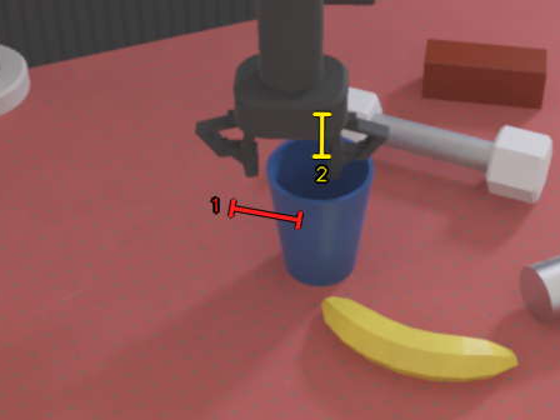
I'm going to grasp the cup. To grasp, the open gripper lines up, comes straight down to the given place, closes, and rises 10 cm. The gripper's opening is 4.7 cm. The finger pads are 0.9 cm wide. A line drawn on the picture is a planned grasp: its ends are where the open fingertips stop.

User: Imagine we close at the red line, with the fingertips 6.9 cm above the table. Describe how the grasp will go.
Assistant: A finger hits the cup on the way in.
